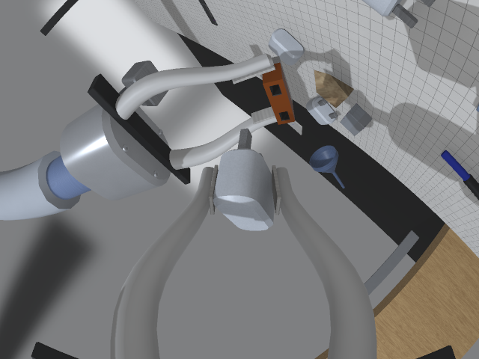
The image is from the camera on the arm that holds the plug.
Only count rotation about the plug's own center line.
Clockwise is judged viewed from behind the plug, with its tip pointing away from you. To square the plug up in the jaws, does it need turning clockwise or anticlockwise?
Clockwise
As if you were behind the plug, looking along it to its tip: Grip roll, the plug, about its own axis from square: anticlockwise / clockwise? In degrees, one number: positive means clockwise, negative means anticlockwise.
-20
